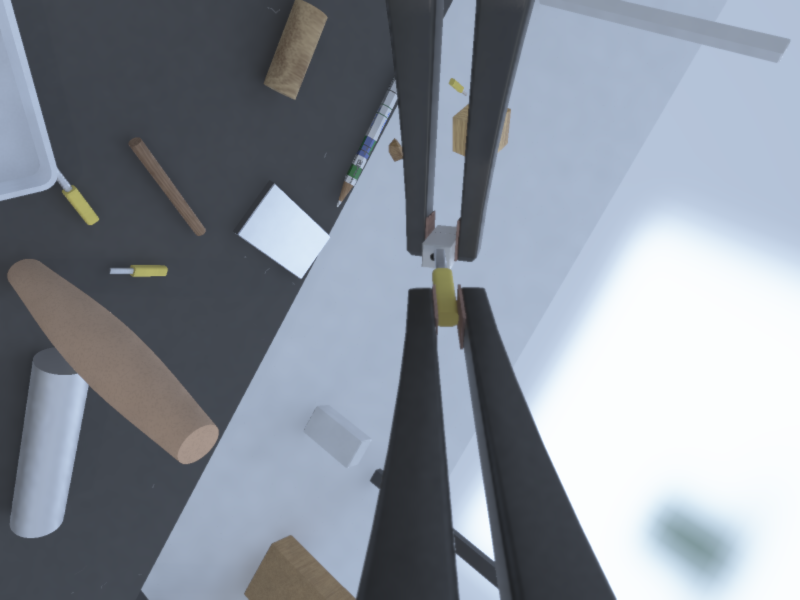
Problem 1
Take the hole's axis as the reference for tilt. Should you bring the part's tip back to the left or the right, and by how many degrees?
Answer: The right, 16°

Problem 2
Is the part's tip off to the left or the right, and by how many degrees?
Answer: The left, 16°

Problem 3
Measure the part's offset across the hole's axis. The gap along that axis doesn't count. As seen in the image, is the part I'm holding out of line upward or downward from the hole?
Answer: upward

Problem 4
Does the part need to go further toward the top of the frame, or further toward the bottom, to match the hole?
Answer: Further toward the bottom

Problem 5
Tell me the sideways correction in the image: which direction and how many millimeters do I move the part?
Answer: Left, 1 mm

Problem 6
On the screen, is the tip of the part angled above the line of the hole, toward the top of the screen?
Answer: Yes

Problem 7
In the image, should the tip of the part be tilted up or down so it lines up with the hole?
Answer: down

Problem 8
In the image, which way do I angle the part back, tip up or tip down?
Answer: Tip down
